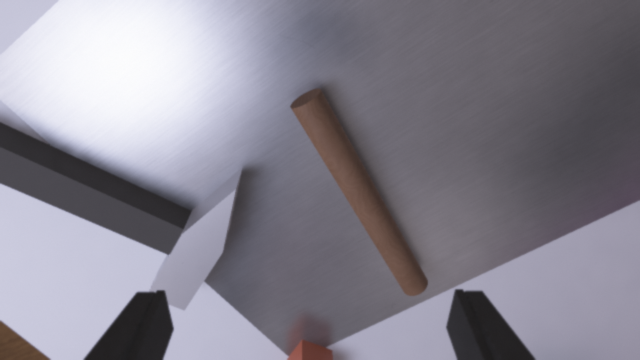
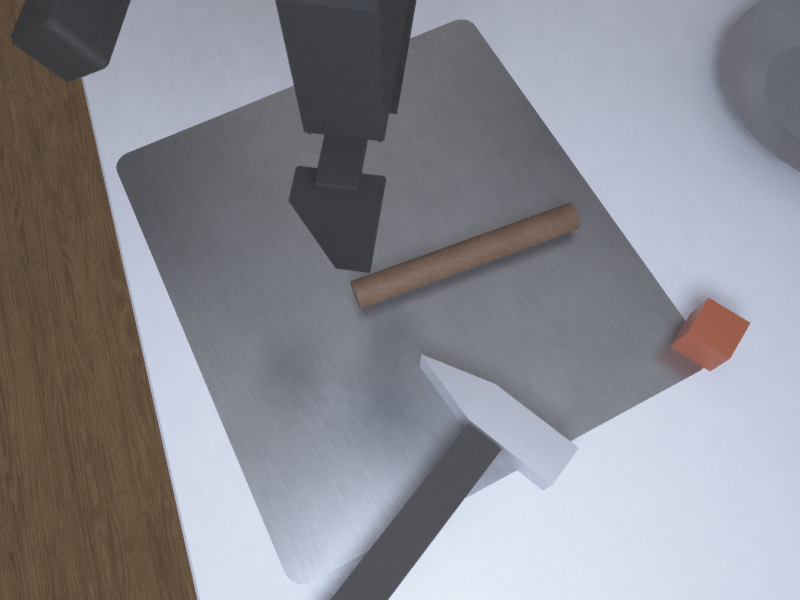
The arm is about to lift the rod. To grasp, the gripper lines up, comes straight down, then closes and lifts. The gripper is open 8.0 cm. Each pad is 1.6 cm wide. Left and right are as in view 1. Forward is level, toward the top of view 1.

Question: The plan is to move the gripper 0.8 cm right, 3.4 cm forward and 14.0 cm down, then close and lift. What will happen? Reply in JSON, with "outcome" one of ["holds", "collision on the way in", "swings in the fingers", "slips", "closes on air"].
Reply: {"outcome": "closes on air"}
